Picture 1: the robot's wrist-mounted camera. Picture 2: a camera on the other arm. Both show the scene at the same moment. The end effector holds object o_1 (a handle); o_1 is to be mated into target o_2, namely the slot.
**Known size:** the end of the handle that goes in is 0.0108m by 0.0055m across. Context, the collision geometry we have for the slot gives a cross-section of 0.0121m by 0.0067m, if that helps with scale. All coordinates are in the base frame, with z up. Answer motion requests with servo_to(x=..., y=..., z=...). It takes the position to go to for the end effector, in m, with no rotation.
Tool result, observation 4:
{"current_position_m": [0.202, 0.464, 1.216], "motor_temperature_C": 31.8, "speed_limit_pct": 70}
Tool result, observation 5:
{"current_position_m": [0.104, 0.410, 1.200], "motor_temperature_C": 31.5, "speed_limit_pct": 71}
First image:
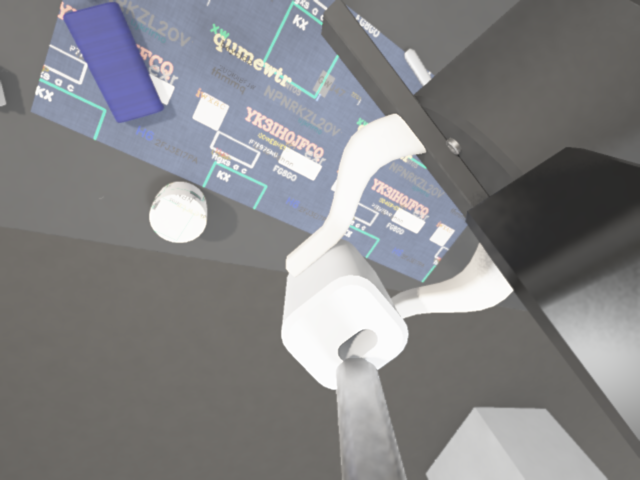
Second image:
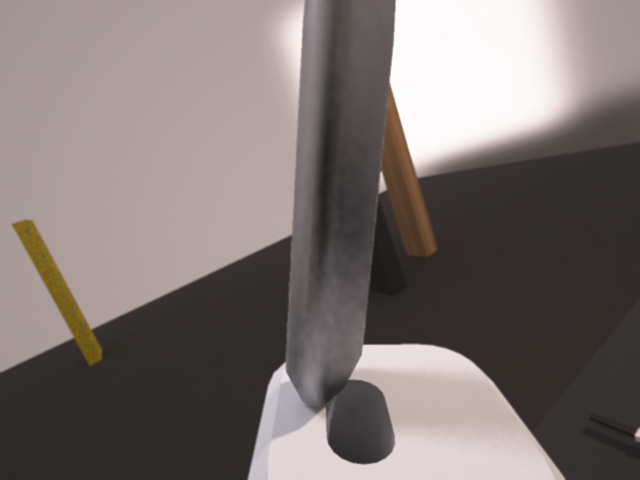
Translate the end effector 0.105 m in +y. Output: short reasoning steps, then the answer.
Now at [0.104, 0.410, 1.200]
Move by [0.000, 0.105, 0.000]
x: 0.104 + 0.000 = 0.104
y: 0.410 + 0.105 = 0.515
z: 1.200 + 0.000 = 1.200
So: servo_to(x=0.104, y=0.515, z=1.200)
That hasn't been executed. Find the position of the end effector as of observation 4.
[0.202, 0.464, 1.216]
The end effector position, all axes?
[0.104, 0.410, 1.200]
